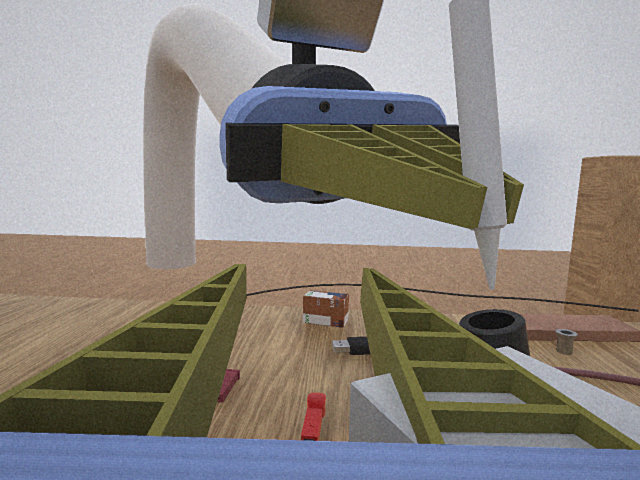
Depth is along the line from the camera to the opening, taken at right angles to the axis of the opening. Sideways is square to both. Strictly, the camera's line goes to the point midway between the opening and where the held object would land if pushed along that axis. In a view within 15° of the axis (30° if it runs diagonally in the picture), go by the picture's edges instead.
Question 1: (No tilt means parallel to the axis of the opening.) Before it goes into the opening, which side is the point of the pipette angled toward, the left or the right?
It's angled toward the left.
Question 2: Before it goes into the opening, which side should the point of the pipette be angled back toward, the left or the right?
It should be angled back toward the right.
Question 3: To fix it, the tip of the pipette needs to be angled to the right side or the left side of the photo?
It needs to be angled to the right side.
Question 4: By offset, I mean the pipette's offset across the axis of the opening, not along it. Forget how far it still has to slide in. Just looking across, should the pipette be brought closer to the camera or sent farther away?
farther away
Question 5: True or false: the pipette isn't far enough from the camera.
True
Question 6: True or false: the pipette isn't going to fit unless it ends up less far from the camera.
False
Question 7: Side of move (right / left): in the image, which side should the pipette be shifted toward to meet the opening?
Left
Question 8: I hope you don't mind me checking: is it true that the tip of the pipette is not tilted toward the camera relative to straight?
No
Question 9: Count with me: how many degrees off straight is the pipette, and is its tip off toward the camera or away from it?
8 degrees, toward the camera.
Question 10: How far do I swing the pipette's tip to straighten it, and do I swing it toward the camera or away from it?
8°, away from the camera
